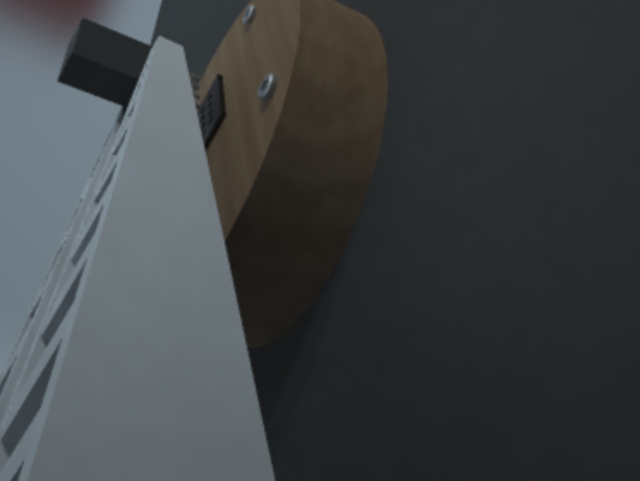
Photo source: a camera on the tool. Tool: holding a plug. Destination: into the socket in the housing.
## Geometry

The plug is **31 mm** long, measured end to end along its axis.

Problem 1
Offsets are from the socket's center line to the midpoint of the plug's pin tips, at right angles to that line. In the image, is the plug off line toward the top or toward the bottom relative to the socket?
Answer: Toward the top
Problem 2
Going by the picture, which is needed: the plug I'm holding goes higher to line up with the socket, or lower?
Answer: lower
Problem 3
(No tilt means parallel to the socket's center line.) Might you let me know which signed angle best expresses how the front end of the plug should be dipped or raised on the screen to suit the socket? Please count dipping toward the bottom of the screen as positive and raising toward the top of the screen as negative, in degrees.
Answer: +2°
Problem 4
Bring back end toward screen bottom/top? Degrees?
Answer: Toward screen top, 2°
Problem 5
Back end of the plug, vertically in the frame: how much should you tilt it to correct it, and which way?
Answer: 2°, up
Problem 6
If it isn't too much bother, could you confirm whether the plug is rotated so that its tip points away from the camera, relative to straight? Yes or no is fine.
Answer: Yes
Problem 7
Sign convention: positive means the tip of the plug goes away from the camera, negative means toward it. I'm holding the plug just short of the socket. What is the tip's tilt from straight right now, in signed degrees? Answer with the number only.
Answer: 5
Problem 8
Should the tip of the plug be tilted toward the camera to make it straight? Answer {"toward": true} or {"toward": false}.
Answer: {"toward": true}
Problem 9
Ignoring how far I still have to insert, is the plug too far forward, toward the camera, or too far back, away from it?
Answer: It's too far back.
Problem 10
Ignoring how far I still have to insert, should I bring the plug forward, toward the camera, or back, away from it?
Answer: I should bring it forward.
